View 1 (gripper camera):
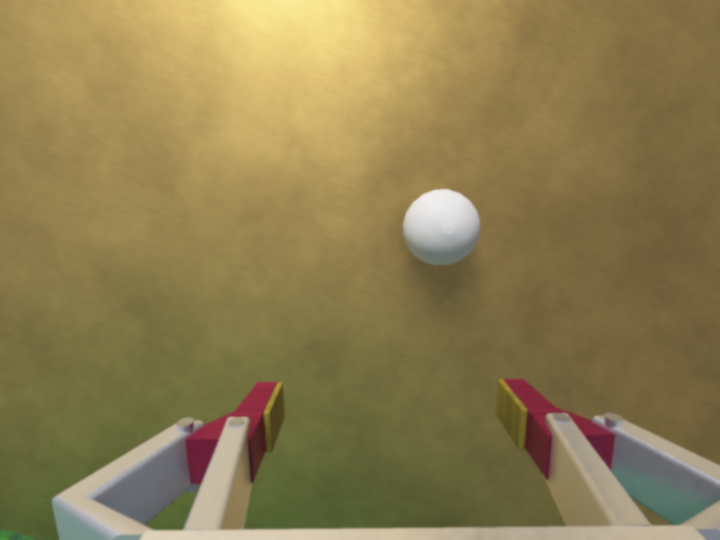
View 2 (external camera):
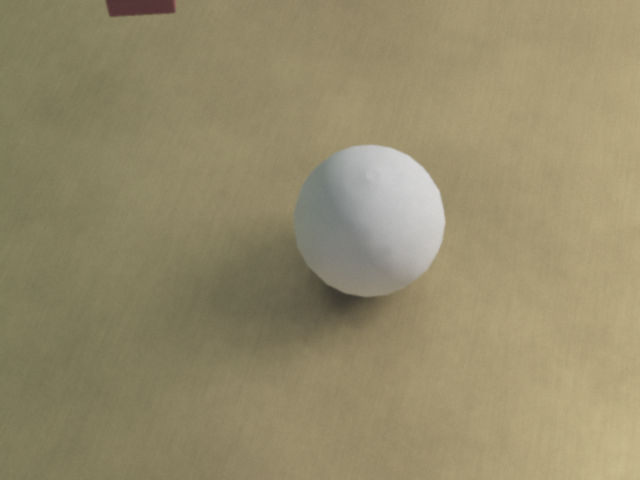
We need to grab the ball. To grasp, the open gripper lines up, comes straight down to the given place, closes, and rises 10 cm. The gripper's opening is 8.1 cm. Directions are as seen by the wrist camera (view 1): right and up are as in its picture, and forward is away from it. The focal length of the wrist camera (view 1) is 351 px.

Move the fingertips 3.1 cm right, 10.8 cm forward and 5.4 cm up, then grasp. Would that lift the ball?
No

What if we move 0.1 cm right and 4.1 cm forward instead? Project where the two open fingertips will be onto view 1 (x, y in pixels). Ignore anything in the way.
(303, 368) and (466, 366)

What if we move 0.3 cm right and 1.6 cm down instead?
(292, 441) and (505, 438)

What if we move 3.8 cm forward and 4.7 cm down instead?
(301, 465) and (466, 463)

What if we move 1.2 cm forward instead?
(290, 389) and (485, 386)
